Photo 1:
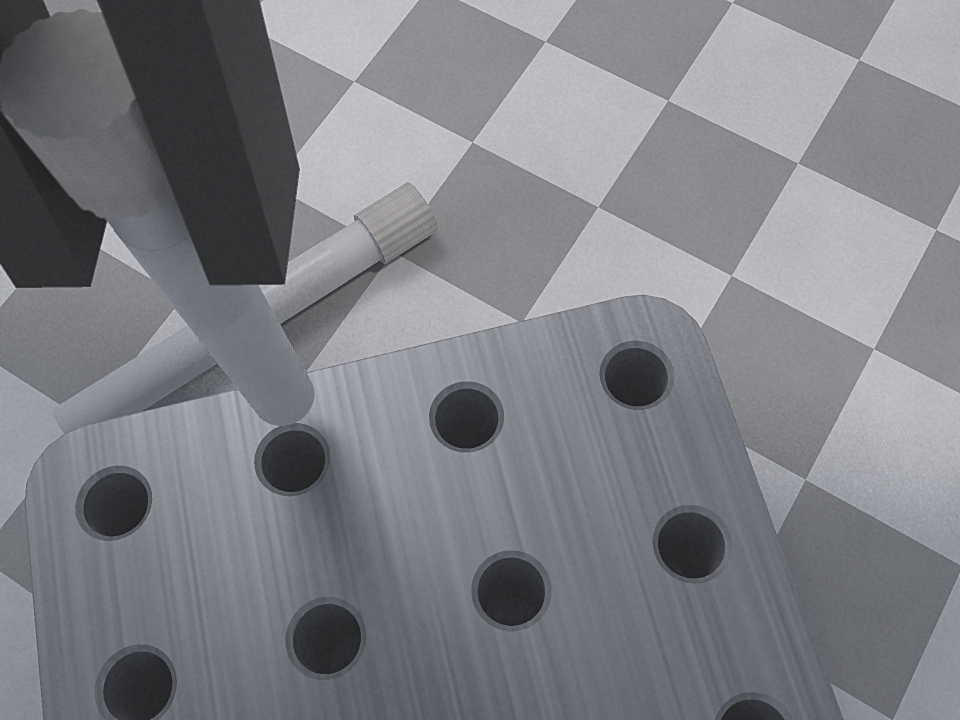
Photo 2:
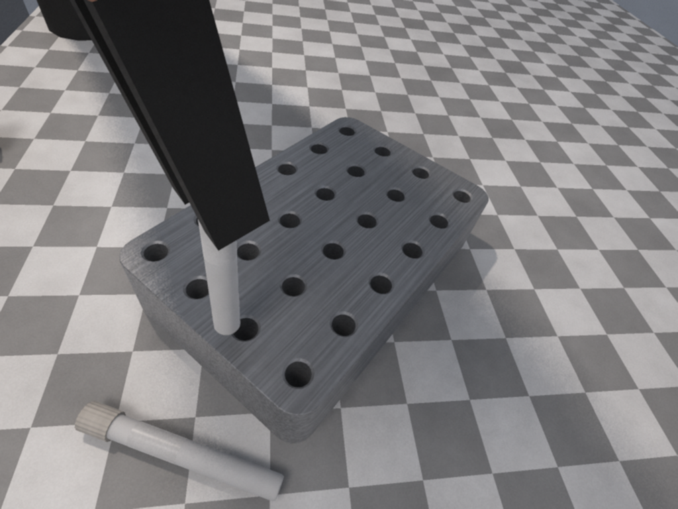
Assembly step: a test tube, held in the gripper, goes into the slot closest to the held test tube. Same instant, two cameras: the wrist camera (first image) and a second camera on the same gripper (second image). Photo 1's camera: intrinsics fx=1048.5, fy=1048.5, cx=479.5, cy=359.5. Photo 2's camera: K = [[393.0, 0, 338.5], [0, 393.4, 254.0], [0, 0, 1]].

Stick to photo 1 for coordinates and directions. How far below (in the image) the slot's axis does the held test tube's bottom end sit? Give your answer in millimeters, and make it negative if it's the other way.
-7.1
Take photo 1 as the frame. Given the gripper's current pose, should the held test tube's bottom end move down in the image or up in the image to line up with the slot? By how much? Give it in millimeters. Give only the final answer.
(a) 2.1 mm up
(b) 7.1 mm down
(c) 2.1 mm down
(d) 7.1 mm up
b
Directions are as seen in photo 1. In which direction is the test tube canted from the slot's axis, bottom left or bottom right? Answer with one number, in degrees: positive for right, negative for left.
0
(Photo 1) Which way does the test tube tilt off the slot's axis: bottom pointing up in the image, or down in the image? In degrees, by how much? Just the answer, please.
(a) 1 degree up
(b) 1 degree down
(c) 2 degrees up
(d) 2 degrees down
c
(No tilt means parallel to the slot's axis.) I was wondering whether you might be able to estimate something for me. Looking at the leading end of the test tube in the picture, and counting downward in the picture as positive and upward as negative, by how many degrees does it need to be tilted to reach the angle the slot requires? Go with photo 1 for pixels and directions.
+2°
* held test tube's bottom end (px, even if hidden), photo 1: (284, 397)
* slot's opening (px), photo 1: (292, 459)
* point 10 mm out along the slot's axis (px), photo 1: (279, 440)
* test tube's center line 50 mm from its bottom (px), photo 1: (193, 259)
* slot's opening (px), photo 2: (245, 327)
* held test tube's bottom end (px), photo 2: (227, 324)
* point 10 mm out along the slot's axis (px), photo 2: (244, 315)
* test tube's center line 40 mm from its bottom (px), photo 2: (220, 256)
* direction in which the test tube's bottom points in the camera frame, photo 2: [-0.16, 0.65, 0.74]
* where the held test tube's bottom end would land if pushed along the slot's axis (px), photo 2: (229, 336)
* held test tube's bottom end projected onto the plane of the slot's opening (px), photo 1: (295, 417)
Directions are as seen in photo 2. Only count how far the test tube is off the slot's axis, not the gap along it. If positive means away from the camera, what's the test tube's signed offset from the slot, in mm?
-2.5 mm
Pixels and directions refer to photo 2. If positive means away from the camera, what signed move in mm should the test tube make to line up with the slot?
+2.5 mm
